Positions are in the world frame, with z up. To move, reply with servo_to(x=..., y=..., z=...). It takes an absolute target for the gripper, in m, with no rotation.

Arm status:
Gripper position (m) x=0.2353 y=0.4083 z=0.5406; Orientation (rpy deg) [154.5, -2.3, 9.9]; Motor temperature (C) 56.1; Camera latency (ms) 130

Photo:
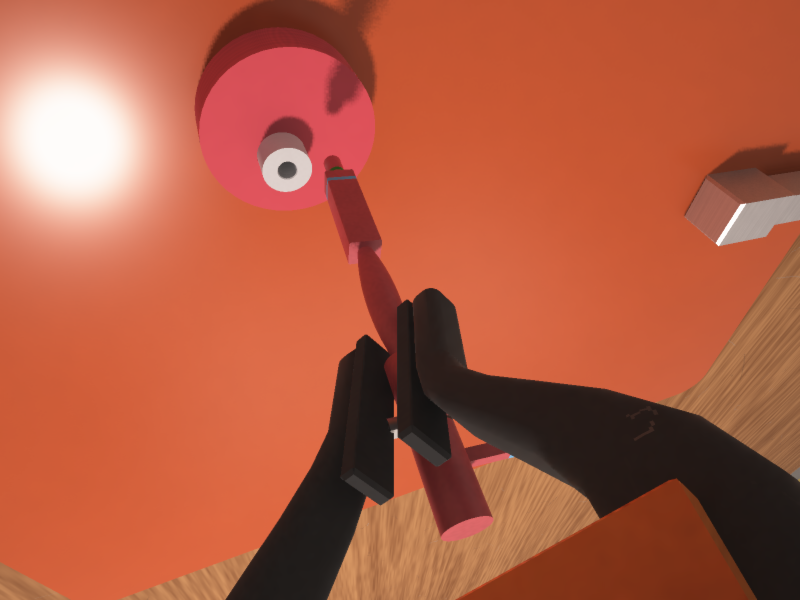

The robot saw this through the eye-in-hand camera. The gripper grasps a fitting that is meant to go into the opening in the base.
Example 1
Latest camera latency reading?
130 ms
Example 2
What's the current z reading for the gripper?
0.5406 m
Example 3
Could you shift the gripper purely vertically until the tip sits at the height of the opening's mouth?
servo_to(x=0.2353, y=0.4083, z=0.5351)
